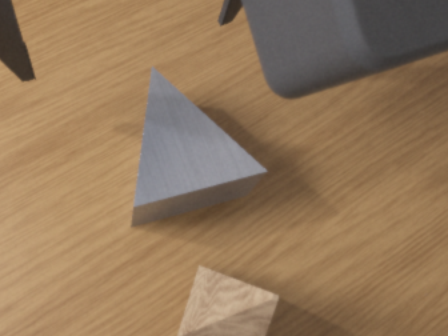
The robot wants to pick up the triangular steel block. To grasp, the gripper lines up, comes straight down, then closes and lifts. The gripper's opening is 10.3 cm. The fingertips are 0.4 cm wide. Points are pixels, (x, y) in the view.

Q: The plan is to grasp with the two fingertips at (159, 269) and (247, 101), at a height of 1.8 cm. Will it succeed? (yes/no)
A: no
